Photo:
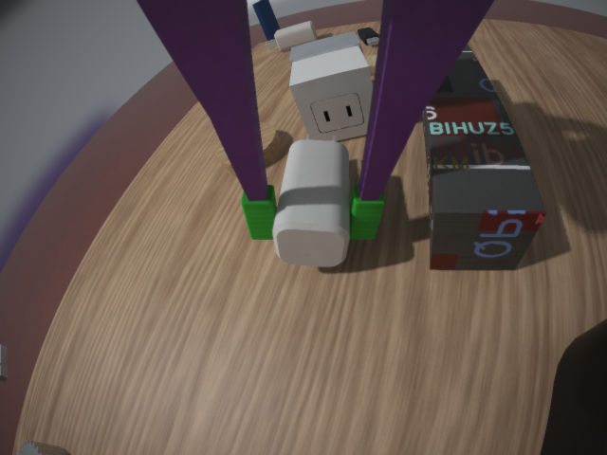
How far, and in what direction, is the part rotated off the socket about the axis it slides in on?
17 degrees clockwise
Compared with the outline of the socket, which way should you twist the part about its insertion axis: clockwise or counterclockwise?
Twist it counterclockwise.
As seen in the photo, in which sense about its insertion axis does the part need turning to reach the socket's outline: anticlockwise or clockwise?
anticlockwise
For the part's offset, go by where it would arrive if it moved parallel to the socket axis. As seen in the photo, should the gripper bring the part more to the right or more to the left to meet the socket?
It should bring it more to the right.
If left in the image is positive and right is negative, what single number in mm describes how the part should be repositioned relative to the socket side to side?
-10.3 mm
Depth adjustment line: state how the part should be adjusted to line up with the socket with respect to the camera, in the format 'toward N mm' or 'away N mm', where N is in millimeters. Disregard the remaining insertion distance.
toward 1.4 mm
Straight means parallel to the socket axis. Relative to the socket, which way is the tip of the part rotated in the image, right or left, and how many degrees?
Right, 5 degrees
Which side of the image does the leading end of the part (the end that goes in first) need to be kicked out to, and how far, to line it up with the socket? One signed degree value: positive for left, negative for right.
5°
